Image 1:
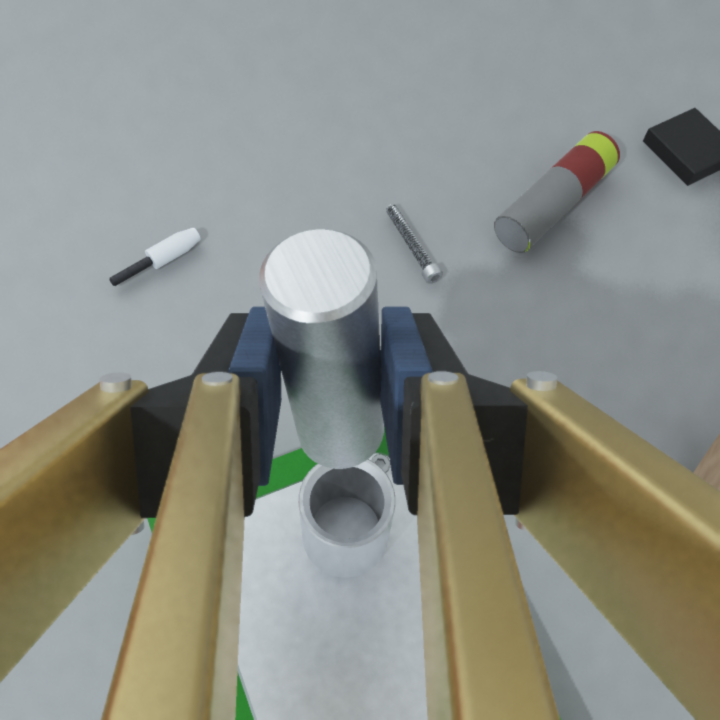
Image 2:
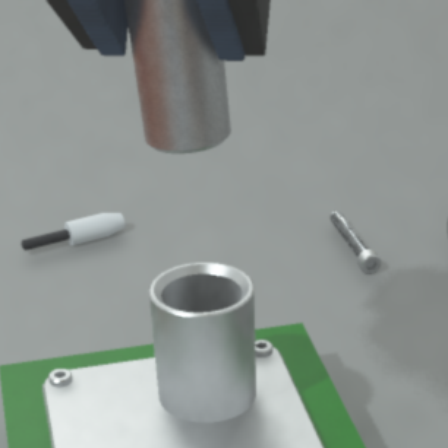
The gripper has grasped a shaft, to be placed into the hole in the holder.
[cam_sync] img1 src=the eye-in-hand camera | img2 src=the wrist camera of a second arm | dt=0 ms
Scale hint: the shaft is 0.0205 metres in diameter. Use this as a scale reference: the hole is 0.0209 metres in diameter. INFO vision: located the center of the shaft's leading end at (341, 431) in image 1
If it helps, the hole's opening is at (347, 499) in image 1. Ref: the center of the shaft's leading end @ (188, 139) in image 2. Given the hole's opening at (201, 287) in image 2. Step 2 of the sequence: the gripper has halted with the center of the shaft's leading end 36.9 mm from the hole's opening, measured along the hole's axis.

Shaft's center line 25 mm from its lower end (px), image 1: (333, 378)
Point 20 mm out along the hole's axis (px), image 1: (348, 473)
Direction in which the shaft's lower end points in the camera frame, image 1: [0.05, 0.52, 0.85]
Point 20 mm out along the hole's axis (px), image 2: (197, 214)
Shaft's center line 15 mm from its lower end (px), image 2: (180, 74)
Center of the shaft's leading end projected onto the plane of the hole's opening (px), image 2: (197, 279)
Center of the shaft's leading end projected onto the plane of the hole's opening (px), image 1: (339, 484)
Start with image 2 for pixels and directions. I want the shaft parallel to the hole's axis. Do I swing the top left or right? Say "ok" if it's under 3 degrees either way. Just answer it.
Right
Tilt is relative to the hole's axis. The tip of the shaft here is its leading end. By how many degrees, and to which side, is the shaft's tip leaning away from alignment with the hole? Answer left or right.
4 degrees, right
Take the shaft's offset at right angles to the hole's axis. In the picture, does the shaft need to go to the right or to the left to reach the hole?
It needs to go to the right.
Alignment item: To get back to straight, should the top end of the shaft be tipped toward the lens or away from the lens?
The top end should be tipped 4° toward the lens.
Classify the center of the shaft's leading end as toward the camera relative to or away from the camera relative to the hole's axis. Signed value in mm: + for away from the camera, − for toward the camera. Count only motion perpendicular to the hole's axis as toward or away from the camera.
4.5
